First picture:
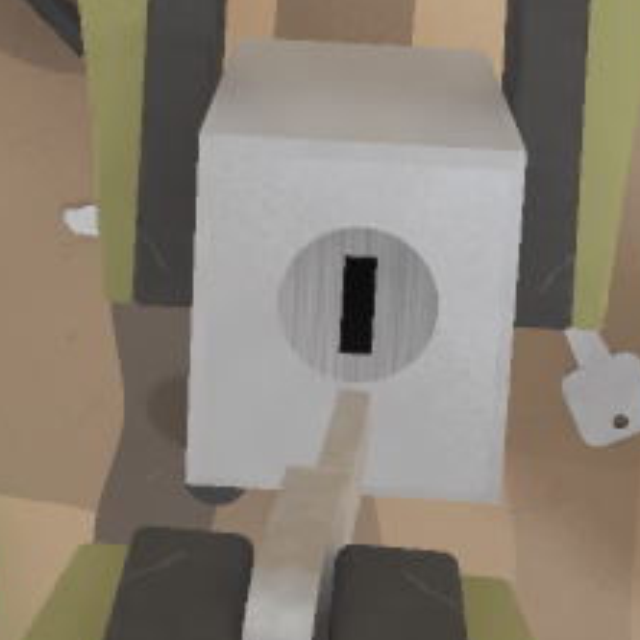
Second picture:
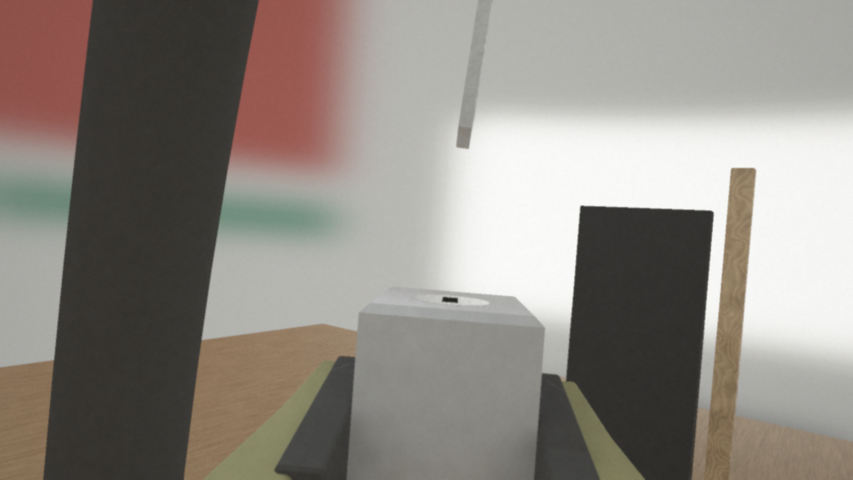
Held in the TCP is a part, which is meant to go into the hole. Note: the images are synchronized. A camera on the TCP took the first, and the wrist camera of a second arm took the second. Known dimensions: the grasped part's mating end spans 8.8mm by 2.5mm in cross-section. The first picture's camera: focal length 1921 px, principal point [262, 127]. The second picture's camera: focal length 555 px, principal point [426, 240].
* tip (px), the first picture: [353, 431]
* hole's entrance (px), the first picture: [358, 305]
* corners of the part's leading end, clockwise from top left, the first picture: [339, 413], [371, 417], [368, 449], [336, 446]
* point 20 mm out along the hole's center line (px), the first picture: [358, 376]
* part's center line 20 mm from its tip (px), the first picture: [328, 534]
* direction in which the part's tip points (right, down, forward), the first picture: [0.13, -0.19, 0.97]
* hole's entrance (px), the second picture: [450, 300]
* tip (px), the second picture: [462, 147]
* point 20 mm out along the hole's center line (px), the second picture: [458, 193]
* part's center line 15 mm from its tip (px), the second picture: [475, 68]
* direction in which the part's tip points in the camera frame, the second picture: [-0.16, 0.99, 0.01]
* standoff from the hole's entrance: 28.9 mm
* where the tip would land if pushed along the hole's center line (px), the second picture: [451, 299]
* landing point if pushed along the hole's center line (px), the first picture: [354, 321]

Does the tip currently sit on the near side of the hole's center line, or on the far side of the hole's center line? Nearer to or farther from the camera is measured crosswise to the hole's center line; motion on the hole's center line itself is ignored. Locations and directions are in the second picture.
far side

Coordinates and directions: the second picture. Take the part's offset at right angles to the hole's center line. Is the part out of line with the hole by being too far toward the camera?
No

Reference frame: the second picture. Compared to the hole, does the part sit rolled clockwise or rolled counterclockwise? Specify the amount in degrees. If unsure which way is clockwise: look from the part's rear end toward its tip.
1.4° clockwise

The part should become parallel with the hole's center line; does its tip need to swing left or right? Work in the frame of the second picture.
right

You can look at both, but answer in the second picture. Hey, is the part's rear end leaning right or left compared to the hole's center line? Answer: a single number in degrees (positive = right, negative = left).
+4.8
